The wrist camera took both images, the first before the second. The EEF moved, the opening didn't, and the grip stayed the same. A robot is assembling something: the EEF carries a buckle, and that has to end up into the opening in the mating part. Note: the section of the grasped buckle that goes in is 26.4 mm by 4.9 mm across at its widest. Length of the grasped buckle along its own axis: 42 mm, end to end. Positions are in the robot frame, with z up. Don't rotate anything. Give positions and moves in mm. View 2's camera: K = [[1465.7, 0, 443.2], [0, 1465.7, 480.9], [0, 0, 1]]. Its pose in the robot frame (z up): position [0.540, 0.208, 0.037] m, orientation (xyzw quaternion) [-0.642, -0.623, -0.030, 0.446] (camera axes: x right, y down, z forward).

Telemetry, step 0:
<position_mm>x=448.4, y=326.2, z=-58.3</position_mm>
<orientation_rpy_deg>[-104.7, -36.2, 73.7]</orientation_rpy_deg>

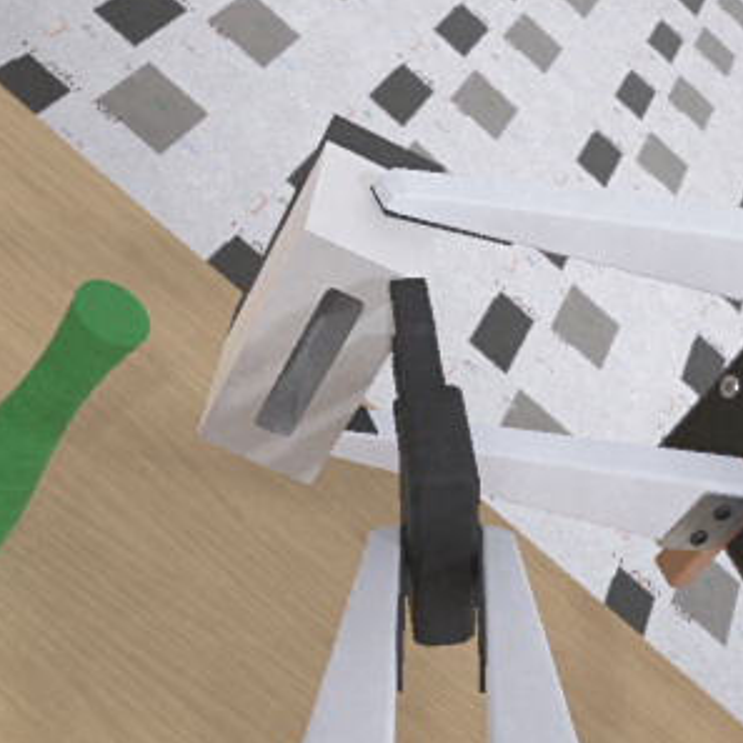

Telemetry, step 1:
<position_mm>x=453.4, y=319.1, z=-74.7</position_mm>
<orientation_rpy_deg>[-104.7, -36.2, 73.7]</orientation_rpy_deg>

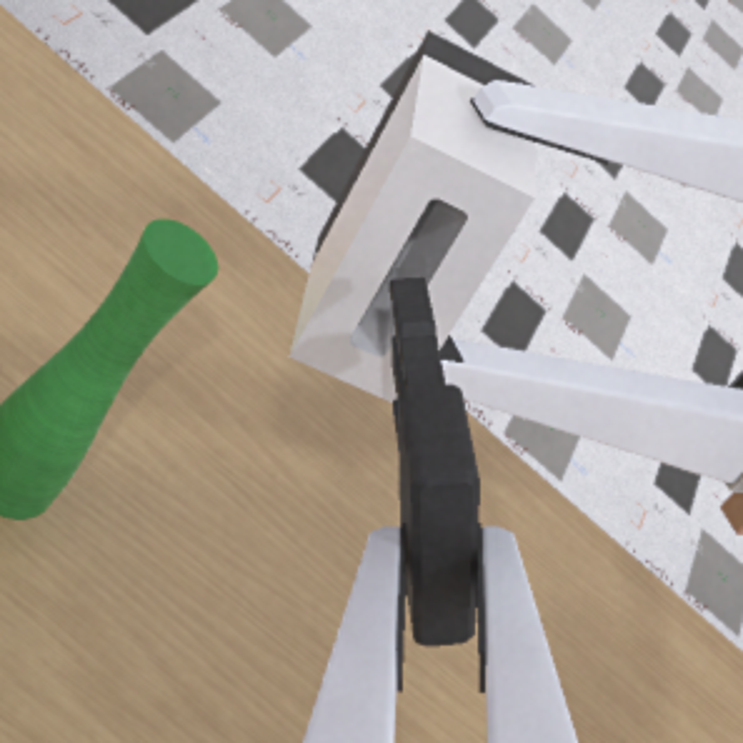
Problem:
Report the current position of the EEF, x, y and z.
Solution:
x=453.4, y=319.1, z=-74.7
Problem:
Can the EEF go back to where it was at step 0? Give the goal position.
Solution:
x=448.4, y=326.2, z=-58.3
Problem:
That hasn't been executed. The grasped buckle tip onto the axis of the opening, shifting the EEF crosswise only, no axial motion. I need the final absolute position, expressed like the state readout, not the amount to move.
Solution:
x=451.4, y=315.5, z=-70.6
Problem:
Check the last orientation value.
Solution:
[-104.7, -36.2, 73.7]
